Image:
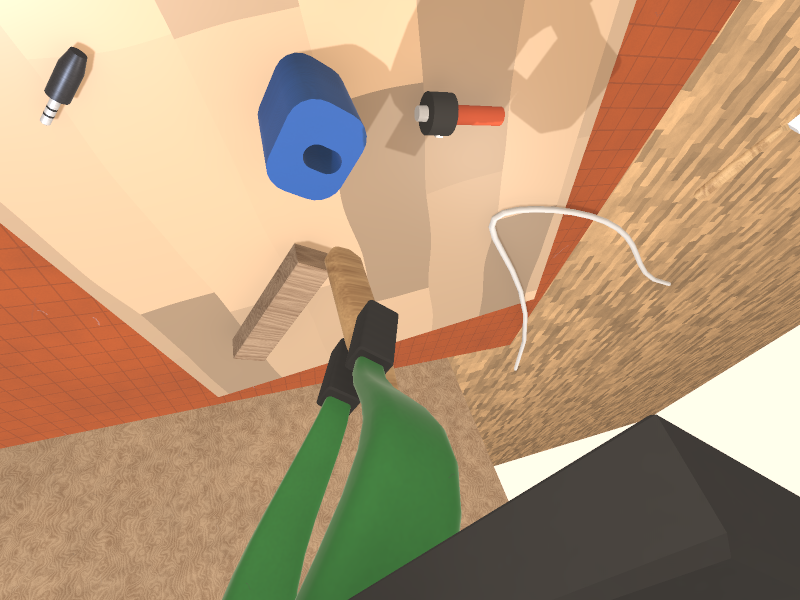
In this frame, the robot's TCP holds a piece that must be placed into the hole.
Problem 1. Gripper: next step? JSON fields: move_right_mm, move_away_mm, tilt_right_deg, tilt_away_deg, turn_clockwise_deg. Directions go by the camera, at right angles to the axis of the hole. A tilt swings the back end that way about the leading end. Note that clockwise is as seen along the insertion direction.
{"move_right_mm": 3.6, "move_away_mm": 2.9, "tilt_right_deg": 0, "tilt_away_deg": -2, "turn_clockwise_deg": 1}
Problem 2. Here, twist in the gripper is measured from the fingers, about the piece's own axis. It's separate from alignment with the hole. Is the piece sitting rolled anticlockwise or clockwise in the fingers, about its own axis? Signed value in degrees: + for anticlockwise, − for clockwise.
0
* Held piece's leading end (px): x=340, y=252
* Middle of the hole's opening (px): x=322, y=159
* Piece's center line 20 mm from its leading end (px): x=354, y=299
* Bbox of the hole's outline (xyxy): [302, 144, 341, 174]
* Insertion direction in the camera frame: [-0.29, -0.76, 0.57]
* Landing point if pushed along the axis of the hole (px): x=312, y=155
